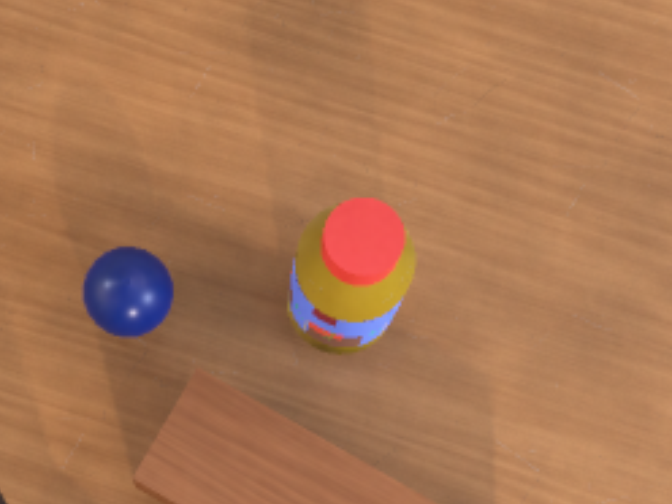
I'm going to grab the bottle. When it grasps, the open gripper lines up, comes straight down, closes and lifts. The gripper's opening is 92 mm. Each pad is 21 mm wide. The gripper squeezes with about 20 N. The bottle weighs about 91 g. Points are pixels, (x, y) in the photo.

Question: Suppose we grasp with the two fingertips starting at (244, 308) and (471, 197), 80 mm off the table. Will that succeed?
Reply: Yes.
